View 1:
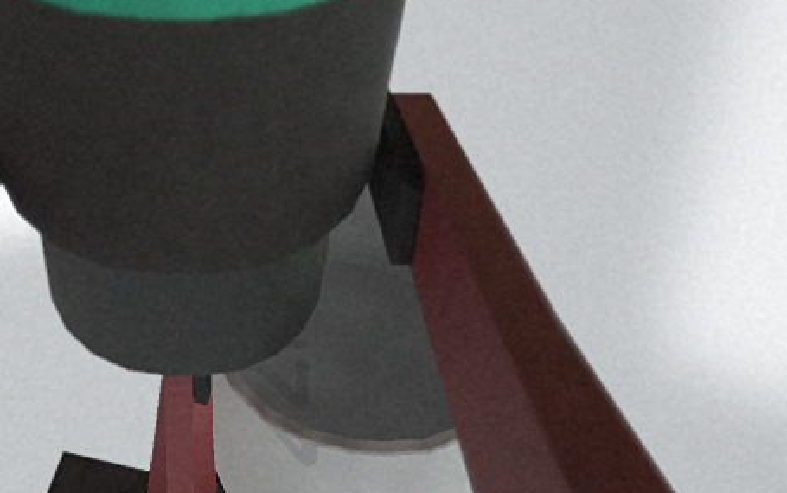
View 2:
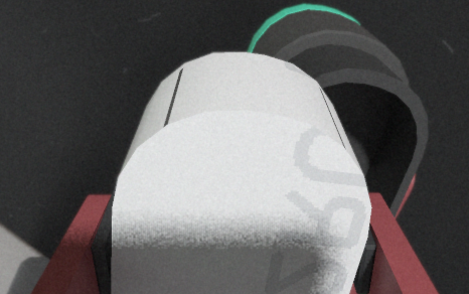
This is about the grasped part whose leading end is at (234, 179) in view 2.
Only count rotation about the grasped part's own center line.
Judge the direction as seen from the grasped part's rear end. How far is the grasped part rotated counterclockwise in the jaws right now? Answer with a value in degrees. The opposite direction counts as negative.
-8
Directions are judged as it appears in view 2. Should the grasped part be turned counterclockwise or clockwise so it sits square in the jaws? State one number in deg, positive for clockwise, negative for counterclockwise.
-8
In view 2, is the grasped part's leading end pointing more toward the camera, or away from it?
away
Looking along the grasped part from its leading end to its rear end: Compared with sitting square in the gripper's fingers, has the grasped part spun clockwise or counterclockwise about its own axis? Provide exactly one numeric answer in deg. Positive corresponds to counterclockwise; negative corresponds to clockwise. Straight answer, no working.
8
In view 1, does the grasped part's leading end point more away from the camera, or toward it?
toward
